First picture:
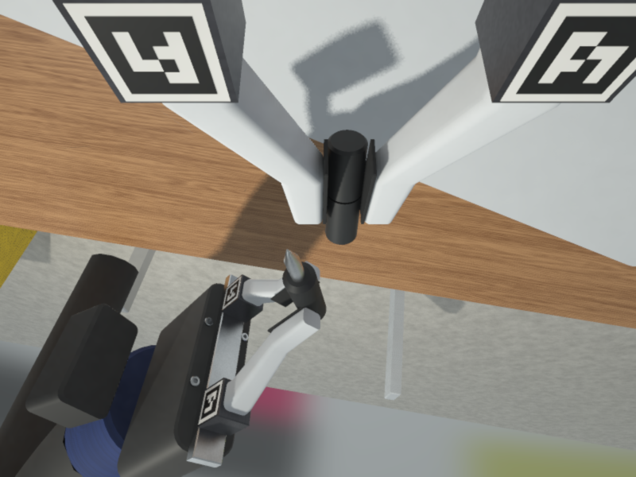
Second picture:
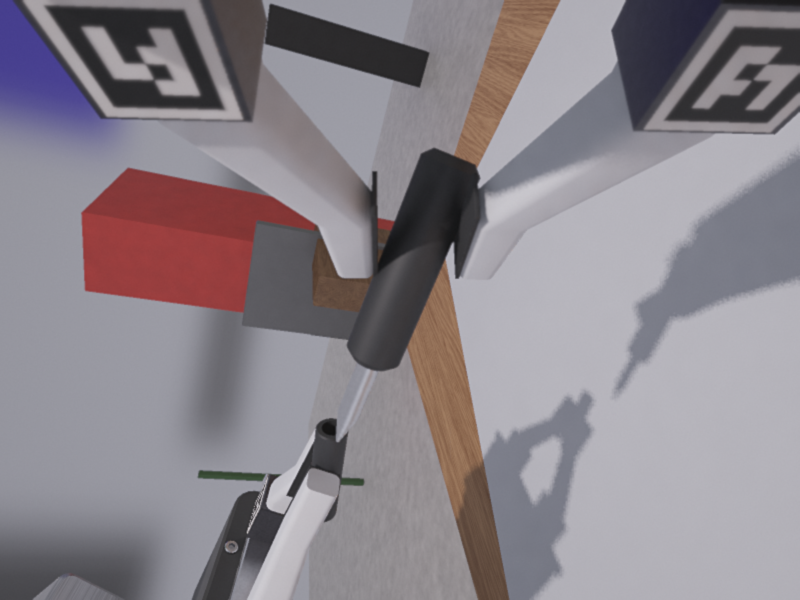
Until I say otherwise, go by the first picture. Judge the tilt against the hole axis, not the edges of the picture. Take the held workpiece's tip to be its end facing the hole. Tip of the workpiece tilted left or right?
Left

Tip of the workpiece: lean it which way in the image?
Right

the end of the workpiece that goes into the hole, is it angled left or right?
left

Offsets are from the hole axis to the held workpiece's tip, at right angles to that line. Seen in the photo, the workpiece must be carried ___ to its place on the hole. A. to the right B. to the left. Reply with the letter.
A

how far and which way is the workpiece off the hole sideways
17 mm left

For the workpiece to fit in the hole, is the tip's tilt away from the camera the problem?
No

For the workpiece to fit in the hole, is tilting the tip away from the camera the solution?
Yes

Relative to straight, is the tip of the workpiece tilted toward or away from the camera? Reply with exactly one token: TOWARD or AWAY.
TOWARD

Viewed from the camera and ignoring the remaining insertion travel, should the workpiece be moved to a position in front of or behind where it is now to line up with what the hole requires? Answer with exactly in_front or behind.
in_front

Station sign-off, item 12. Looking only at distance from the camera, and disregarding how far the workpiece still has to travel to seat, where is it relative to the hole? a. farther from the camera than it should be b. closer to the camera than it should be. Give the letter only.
a

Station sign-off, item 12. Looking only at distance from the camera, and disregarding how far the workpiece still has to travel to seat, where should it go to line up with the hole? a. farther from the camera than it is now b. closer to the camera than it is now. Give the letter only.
b
